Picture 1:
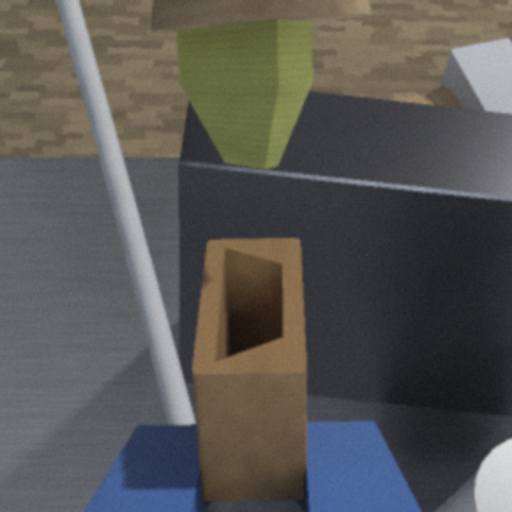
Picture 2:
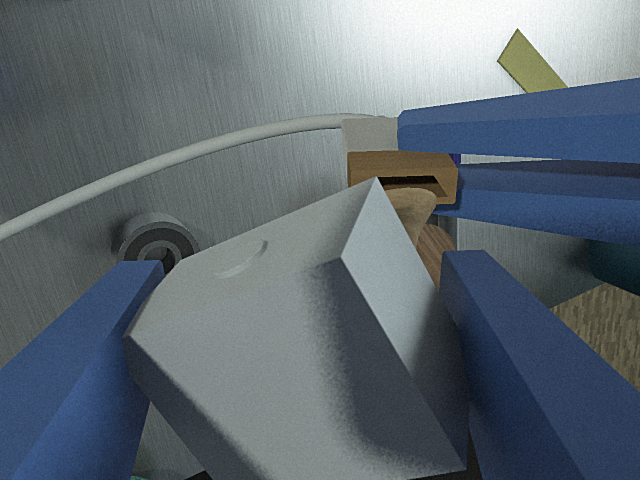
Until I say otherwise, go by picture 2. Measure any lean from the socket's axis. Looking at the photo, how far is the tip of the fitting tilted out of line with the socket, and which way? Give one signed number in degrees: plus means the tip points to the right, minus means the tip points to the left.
15°

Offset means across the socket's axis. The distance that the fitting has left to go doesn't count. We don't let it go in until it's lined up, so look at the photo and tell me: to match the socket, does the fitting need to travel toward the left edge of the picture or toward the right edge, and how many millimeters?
Toward the right edge, 9 mm

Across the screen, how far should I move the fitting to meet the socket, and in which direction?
9 mm to the right

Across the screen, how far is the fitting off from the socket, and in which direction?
9 mm to the left

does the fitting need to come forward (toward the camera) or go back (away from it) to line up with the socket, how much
back, 3 mm

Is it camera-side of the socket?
Yes.

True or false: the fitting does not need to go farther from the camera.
False

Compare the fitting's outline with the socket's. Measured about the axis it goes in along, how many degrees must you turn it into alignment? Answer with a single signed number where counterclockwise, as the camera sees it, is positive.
-28 degrees

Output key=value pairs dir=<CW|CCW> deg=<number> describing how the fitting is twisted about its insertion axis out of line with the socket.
dir=CCW deg=28

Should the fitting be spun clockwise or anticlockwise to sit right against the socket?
clockwise
